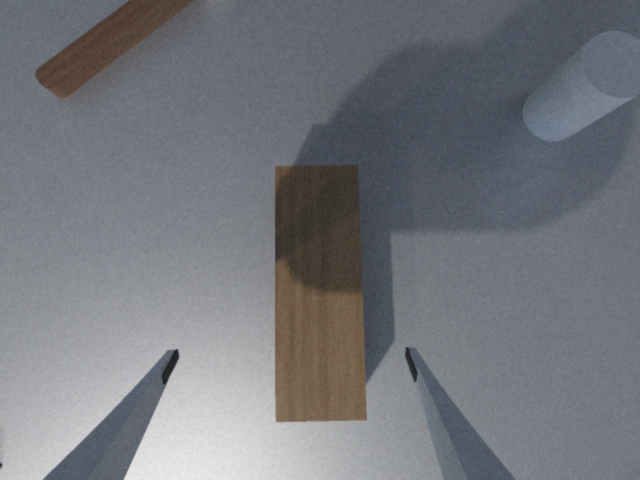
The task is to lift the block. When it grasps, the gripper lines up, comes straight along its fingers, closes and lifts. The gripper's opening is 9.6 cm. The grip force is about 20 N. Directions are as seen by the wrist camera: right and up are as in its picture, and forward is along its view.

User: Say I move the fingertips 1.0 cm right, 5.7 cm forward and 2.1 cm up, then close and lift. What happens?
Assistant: It's held firmly, and lifts cleanly.
